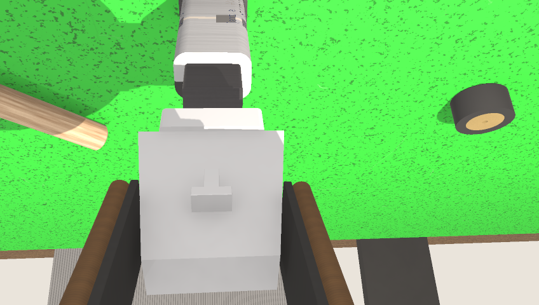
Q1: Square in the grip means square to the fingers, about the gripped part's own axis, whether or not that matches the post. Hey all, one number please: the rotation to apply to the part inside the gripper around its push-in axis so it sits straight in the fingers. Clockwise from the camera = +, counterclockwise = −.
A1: 2°

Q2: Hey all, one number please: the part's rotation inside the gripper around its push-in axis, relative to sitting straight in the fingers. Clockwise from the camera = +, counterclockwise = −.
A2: -2°

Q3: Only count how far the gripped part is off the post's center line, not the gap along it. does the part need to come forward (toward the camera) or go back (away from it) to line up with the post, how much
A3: back, 7.7 mm

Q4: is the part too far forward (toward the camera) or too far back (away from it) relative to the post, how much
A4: too far forward, 7.7 mm

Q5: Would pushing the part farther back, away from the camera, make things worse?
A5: No
